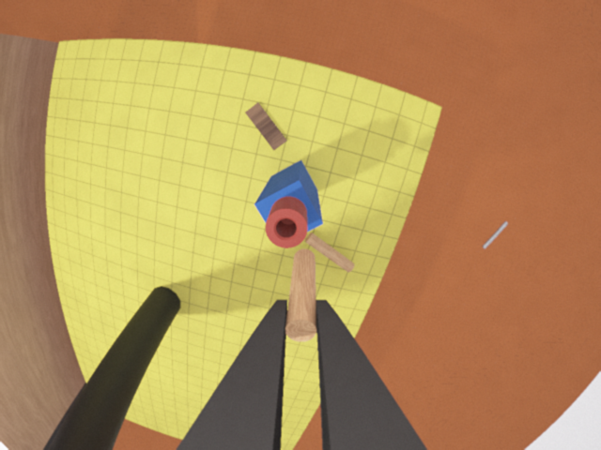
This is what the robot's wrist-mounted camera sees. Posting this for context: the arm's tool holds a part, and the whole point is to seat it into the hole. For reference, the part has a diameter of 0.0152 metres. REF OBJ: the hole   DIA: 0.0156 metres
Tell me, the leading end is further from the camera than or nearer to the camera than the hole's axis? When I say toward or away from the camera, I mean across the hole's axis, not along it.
further

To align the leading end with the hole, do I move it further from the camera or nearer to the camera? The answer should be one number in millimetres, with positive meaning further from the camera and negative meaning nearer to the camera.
-14.6
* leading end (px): (304, 258)
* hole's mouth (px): (286, 229)
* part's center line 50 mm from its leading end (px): (302, 299)
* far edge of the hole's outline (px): (285, 238)
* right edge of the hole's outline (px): (296, 229)
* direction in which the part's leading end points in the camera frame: [0.04, -0.36, 0.93]
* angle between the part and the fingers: 2 deg
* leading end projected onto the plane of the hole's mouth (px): (304, 248)
